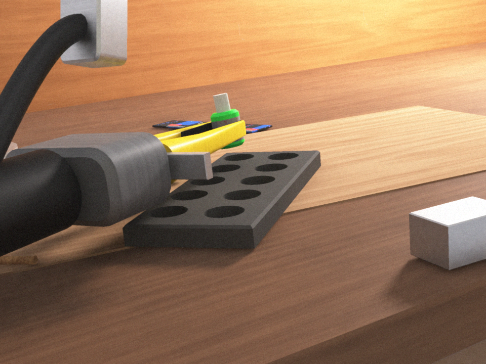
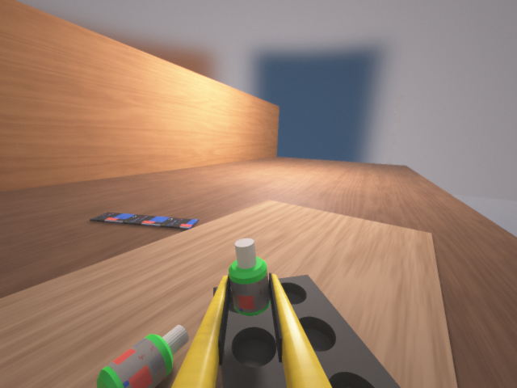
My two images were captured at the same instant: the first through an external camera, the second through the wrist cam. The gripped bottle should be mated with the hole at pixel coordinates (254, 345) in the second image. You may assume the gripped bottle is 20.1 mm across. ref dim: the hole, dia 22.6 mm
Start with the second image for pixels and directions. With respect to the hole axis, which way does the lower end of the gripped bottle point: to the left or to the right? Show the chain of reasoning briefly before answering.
Lower end at [252, 304]
30 mm back along its center line: [246, 255]
If it were straight, that would be at [254, 254]
The difference has a component of 8.2 px to the left
At about 1.94 px/mm, that's 8.2 / 1.94 = 4.2 mm
Its back end leans asin(4.2 / 30) = 8° that way, so its lower end points to the right
Final answer: Right
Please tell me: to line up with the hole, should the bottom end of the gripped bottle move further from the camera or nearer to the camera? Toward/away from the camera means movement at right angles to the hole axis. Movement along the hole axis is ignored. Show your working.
The second image: lower end at [252, 304], hole at [254, 345]
The first image: lower end at [231, 146], hole at [224, 168]
Let g be the gap along the axis, d the offset away from the second image's camera, and s the offset to the right in the second image
s ≈ -1.6 mm
In the second image it looks 18.3 mm out along the axis: 0.68 g + 0.73 d + 0.01 s = 18.3
In the first image it looks 14.8 mm out along the axis: 0.97 g + 0.18 d - 0.13 s = 14.8
Solving: g = 12.6 mm, d = 13.4 mm
Final answer: Nearer
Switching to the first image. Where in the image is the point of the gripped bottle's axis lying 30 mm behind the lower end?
[222, 104]
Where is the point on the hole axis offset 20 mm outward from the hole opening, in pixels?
[221, 140]
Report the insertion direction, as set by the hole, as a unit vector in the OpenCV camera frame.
[0.09, 0.97, 0.24]
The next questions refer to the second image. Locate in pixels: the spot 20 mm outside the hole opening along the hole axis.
[255, 311]
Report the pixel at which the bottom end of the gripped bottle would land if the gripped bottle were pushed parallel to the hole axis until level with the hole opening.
[251, 323]
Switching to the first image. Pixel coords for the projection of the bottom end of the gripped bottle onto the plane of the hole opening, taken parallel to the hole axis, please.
[233, 163]
